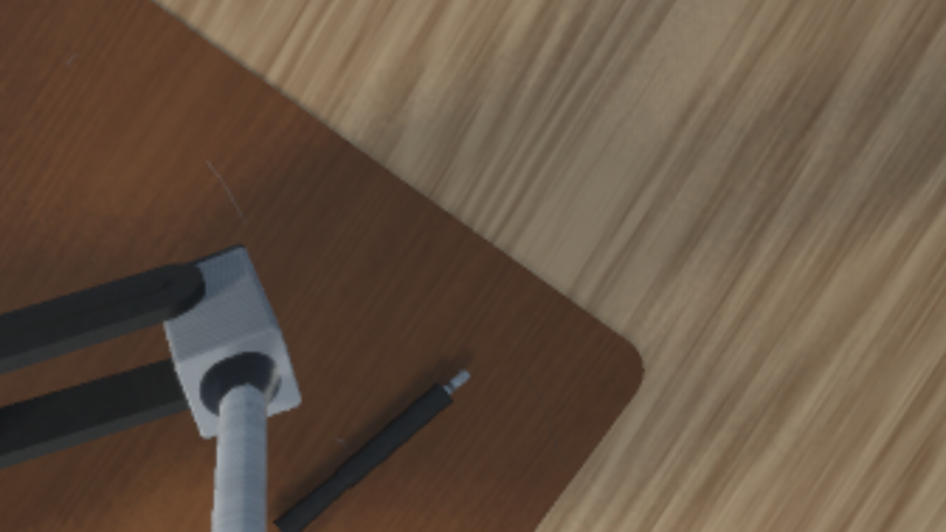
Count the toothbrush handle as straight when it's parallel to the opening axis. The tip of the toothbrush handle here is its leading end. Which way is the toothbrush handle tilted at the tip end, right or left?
Right
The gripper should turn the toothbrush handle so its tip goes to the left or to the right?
So the tip goes to the left.
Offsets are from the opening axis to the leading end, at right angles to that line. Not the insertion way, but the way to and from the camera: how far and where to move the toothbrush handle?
1.8 mm closer to the camera
